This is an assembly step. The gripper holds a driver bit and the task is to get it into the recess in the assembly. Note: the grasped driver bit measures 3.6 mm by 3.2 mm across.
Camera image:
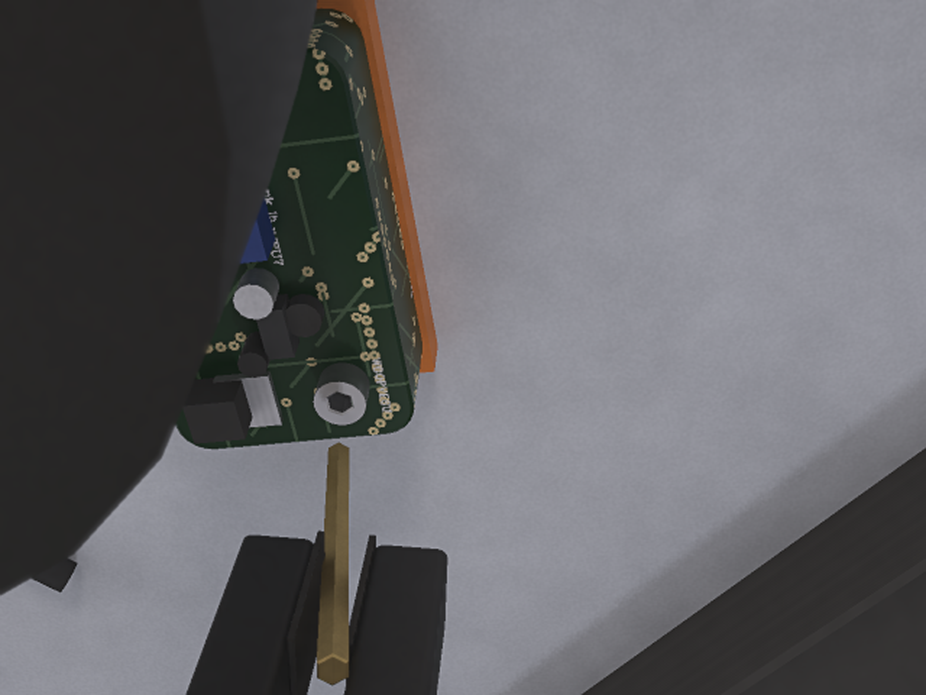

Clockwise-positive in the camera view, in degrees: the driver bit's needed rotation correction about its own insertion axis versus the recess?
-10.3°

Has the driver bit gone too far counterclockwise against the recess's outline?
No

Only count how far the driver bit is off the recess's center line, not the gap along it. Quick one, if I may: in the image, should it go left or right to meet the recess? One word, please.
left

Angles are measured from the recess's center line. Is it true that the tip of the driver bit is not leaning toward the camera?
Yes

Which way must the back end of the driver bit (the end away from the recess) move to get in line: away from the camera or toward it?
Away from the camera

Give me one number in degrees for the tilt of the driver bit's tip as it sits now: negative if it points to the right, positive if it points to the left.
+3.7°

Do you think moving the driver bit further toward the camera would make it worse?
No
